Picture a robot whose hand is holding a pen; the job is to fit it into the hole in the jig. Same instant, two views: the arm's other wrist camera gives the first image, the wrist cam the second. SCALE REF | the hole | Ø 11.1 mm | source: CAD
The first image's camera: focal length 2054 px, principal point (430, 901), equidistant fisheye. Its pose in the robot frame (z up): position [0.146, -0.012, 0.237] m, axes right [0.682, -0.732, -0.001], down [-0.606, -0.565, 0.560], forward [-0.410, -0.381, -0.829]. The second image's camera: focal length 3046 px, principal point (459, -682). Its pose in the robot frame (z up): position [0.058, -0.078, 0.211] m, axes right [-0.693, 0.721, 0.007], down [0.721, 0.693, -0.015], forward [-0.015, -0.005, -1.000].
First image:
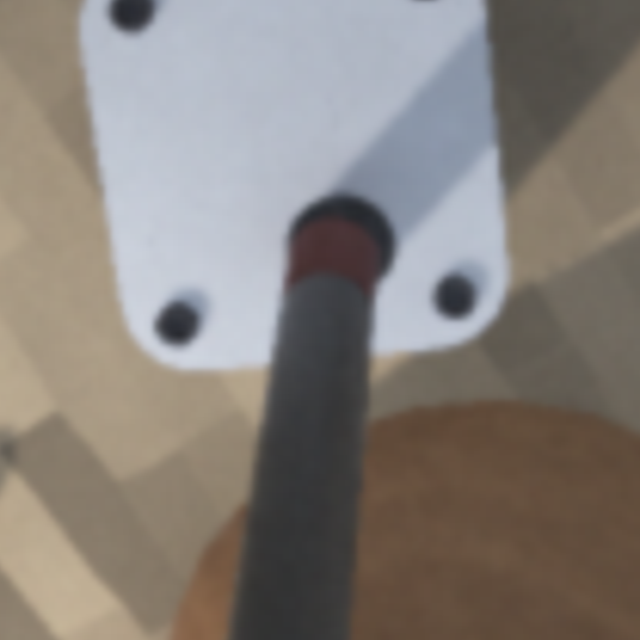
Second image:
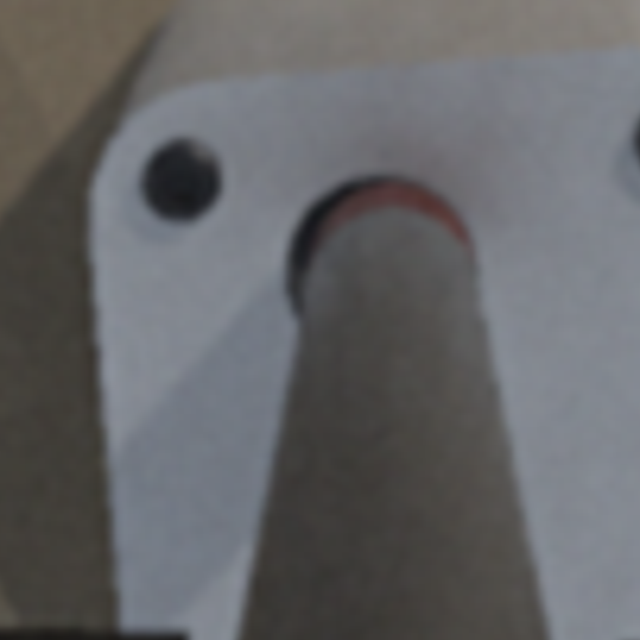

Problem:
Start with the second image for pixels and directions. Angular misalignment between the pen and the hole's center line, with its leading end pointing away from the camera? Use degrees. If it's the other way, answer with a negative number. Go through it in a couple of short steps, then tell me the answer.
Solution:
If it were straight, the pen would be seen about 17° from end-on
It's seen about 7° from end-on
Its tail end leans 17 - 7 = 10° towards the camera, so its leading end points away from the camera
=> +10
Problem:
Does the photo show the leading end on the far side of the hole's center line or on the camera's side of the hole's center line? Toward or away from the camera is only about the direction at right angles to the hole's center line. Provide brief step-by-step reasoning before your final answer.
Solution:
The second image: leading end at (392, 263), hole at (380, 272)
The first image: leading end at (334, 255), hole at (341, 246)
Let g be the gap along the axis, d the offset away from the second image's camera, and s the offset to the right in the second image
s ≈ 0.7 mm
In the second image it looks -0.5 mm out along the axis: 0.29 g + 0.96 d - 0.01 s = -0.5
In the first image it looks 1.0 mm out along the axis: 0.27 g - 0.95 d + 0.11 s = 1.0
Solving: g = 0.8 mm, d = -0.7 mm
=> camera's side
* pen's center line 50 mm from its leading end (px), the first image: (301, 522)
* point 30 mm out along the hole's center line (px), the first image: (327, 339)
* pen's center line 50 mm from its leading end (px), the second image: (392, 422)
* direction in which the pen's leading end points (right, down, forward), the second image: [-0.02, 0.18, 0.98]
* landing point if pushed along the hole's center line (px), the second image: (392, 259)
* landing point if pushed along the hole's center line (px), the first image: (334, 253)
